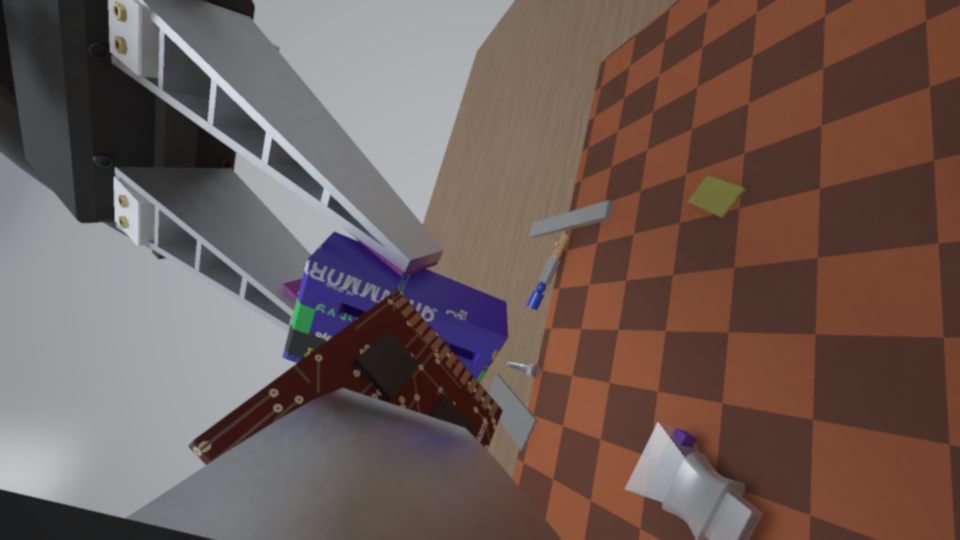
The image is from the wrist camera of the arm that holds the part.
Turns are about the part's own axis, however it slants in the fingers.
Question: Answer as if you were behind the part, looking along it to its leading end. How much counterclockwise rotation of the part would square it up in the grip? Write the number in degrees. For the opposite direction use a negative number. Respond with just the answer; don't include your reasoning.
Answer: 21
